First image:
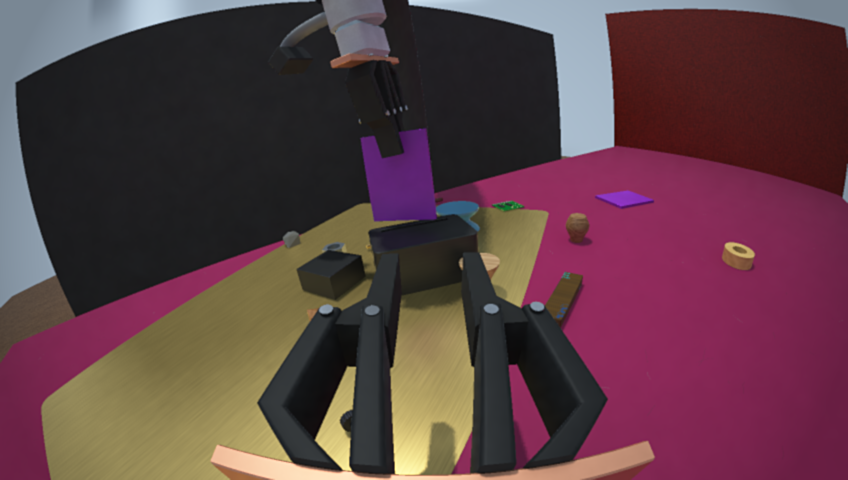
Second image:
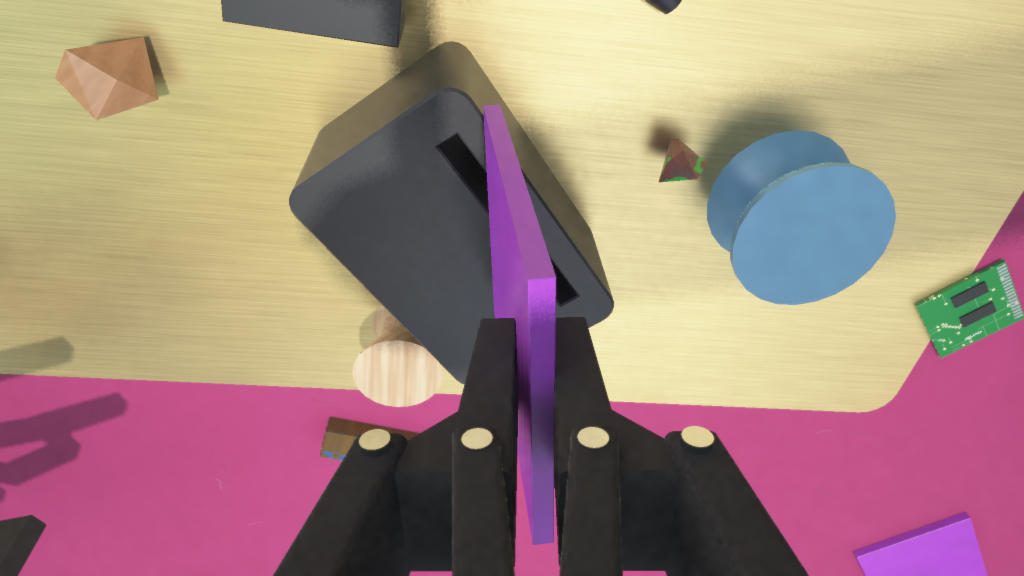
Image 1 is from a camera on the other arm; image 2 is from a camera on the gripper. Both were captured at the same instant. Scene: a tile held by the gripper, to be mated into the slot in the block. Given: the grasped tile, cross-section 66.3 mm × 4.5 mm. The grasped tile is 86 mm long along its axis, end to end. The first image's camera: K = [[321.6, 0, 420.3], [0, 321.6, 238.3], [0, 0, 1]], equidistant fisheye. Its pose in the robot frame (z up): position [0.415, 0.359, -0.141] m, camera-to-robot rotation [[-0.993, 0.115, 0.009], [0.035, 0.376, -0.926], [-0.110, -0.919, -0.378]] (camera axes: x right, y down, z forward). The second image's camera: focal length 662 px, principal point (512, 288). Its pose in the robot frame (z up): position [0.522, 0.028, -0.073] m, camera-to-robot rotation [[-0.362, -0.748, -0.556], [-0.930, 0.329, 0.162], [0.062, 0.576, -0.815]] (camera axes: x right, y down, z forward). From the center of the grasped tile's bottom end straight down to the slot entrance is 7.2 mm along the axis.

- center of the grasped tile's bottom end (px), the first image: (404, 219)
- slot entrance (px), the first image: (414, 224)
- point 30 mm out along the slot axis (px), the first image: (410, 196)
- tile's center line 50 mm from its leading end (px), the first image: (397, 170)
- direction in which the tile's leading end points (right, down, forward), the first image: [0.13, 0.94, 0.32]
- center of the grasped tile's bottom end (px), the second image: (496, 217)
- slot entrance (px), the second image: (513, 227)
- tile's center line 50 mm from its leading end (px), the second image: (518, 317)
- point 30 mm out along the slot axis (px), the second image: (520, 283)
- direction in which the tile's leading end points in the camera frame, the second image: [-0.12, -0.54, 0.83]
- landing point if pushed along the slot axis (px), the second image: (495, 205)
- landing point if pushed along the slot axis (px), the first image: (405, 226)
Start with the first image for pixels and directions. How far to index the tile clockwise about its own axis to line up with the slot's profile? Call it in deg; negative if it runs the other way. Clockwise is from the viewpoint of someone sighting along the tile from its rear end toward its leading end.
-31
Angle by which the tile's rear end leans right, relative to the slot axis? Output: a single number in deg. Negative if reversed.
-1
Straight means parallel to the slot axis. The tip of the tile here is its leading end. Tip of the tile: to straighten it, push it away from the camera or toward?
Away
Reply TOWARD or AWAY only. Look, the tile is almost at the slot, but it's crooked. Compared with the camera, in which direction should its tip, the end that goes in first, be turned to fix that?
AWAY
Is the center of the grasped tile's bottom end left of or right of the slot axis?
left
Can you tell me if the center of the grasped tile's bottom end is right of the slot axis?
no
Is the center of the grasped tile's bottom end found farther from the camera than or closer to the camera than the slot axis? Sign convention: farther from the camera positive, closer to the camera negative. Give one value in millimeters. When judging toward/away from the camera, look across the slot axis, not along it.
-1.8
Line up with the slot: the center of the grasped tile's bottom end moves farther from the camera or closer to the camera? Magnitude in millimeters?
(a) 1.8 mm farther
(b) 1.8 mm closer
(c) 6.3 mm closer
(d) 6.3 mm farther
a
